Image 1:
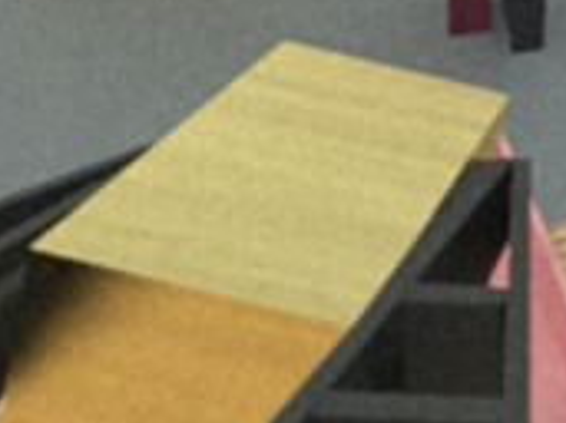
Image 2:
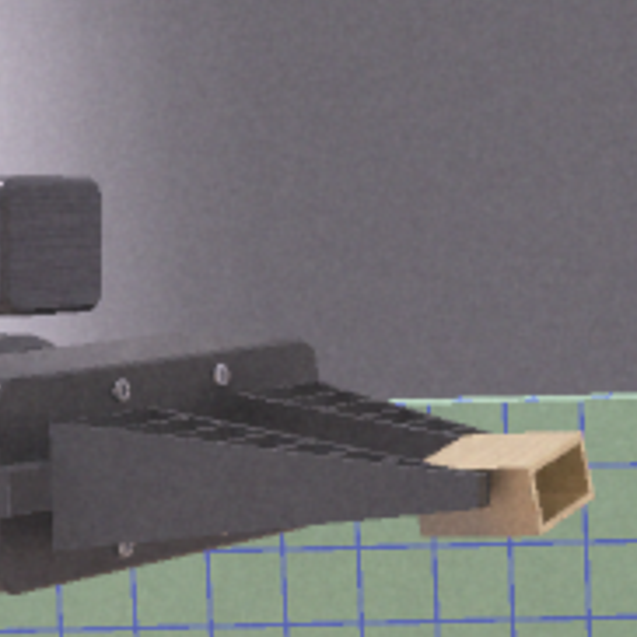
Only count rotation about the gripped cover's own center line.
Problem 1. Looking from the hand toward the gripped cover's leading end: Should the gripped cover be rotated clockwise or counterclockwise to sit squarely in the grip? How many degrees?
counterclockwise, 12°
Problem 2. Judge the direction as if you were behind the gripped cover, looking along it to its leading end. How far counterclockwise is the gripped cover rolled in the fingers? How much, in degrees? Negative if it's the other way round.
-12
